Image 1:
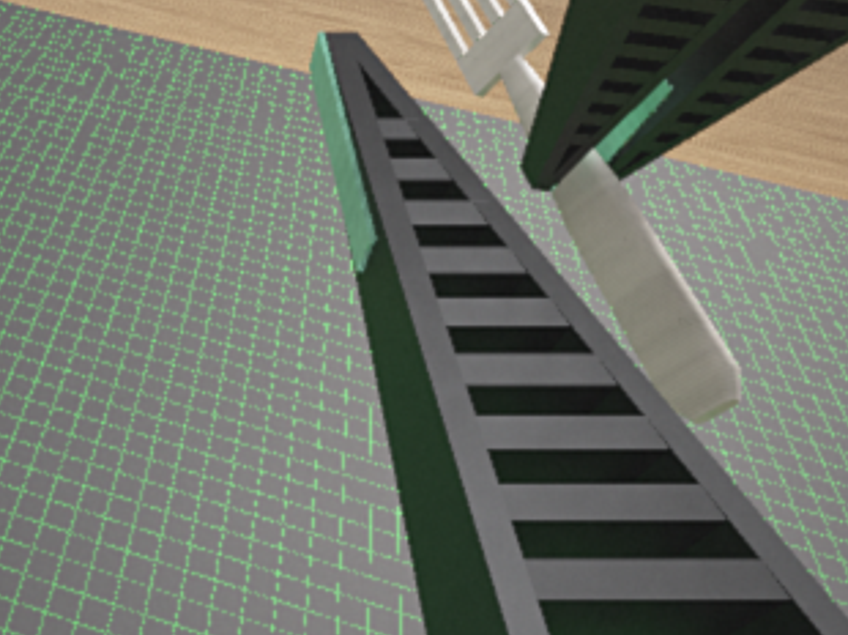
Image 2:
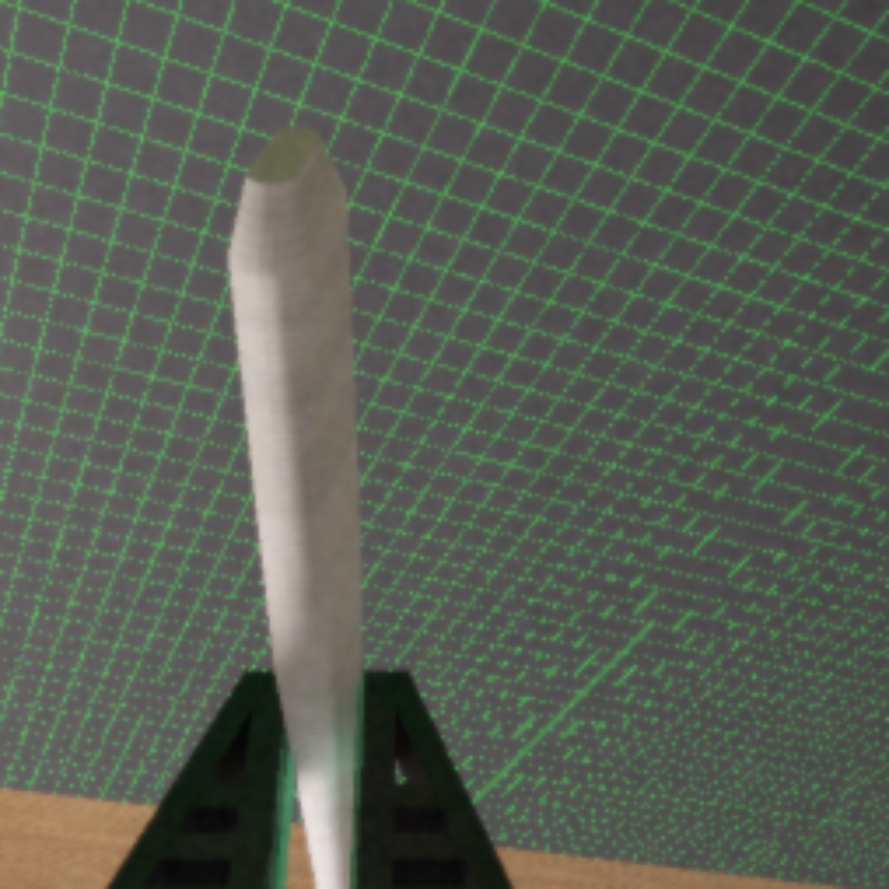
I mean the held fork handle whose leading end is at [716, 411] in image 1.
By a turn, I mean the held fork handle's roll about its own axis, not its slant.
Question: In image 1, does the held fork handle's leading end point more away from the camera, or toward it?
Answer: toward

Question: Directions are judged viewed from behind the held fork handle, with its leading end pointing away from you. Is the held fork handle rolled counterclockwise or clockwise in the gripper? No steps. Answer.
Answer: counterclockwise

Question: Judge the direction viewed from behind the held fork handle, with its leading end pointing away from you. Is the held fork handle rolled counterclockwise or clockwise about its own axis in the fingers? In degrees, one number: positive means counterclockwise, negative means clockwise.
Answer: 13

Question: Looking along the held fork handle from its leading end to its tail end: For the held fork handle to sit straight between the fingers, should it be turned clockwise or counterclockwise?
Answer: counterclockwise

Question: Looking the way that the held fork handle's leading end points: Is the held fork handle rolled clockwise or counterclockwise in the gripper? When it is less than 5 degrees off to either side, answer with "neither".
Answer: counterclockwise
